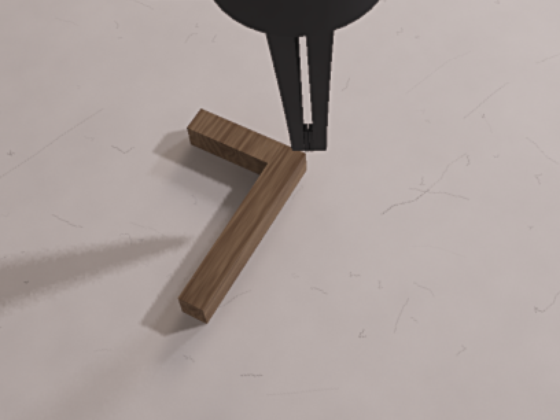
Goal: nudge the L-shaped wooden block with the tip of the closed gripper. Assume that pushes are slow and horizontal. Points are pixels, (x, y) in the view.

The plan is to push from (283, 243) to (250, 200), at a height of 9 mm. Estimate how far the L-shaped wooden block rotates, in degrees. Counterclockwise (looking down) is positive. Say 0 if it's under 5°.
0
